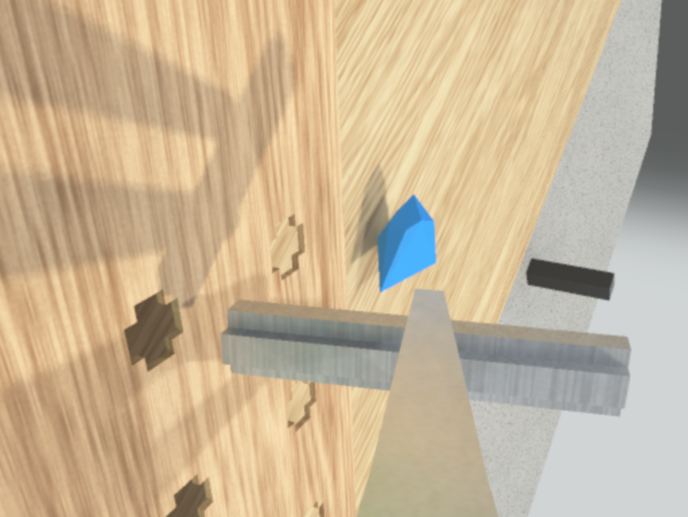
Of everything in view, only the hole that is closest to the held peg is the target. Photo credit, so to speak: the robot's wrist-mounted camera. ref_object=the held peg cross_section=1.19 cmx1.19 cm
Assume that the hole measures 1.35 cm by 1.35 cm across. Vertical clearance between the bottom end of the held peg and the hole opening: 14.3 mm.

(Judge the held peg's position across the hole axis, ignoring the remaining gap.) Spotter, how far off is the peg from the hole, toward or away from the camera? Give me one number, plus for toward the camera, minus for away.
-3.5 mm
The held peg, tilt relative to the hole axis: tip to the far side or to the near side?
near side
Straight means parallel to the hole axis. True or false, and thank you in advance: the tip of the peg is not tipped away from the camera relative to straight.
True
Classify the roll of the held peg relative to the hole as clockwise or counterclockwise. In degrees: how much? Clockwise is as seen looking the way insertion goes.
7.4° clockwise
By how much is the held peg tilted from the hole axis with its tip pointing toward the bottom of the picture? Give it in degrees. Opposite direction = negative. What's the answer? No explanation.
8.7
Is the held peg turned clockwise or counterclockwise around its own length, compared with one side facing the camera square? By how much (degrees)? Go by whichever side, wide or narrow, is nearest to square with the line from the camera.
24.2° counterclockwise
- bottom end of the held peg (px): [235, 336]
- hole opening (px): [155, 331]
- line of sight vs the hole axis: 49.4°
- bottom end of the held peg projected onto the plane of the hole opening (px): [172, 319]
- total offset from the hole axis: 4.5 mm
